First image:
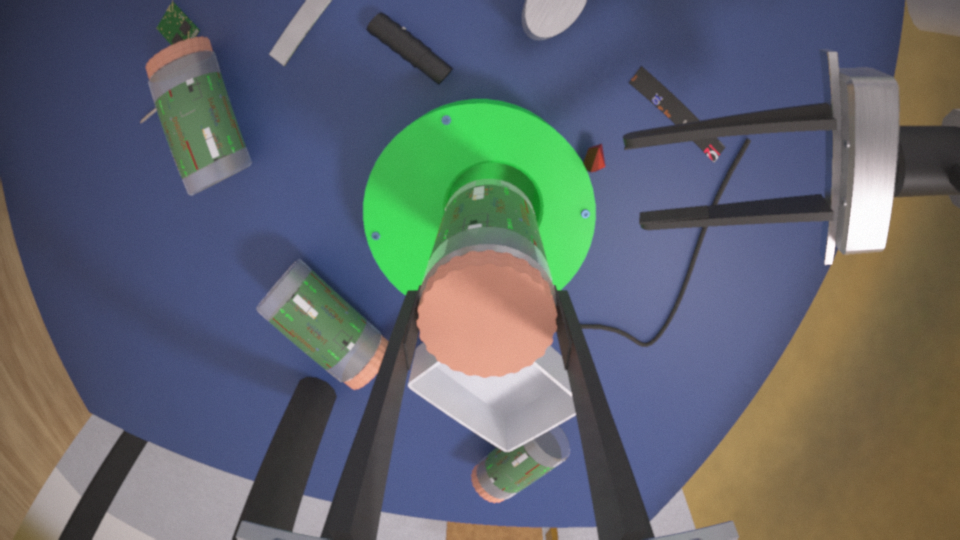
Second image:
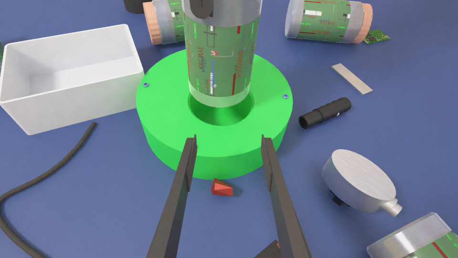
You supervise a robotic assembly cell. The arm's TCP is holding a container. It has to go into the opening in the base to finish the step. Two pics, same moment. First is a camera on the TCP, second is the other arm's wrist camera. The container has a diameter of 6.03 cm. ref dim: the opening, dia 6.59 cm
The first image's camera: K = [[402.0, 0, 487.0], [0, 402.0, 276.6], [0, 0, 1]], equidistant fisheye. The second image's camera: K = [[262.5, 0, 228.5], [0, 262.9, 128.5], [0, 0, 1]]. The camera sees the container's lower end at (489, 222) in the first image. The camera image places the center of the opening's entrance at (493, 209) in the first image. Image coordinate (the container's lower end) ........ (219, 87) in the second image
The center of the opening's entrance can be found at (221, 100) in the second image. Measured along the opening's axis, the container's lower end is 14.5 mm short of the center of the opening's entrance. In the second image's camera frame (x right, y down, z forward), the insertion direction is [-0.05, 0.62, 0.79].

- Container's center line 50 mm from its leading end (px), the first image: (488, 255)
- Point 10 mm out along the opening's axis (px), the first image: (493, 214)
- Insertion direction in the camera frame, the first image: [0.00, -0.49, 0.87]
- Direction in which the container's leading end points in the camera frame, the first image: [0.01, -0.49, 0.87]
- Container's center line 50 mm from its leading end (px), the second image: (220, 43)
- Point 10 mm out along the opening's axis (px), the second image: (221, 93)
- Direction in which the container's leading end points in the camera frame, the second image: [-0.05, 0.62, 0.78]
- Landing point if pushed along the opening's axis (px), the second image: (219, 97)
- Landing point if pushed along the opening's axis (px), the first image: (489, 214)
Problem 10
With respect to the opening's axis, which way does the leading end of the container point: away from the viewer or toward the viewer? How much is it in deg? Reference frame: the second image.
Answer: Toward, 1°
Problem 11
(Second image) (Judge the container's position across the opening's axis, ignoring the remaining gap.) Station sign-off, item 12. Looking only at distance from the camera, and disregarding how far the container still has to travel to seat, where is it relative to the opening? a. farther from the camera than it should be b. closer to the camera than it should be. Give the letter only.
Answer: a
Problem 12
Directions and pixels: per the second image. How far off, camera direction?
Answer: 4.0 mm too far from the camera.
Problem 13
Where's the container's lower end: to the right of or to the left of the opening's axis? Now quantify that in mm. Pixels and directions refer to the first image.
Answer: Left, 3.1 mm
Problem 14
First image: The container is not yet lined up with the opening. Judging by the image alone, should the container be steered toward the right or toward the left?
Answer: Toward the right
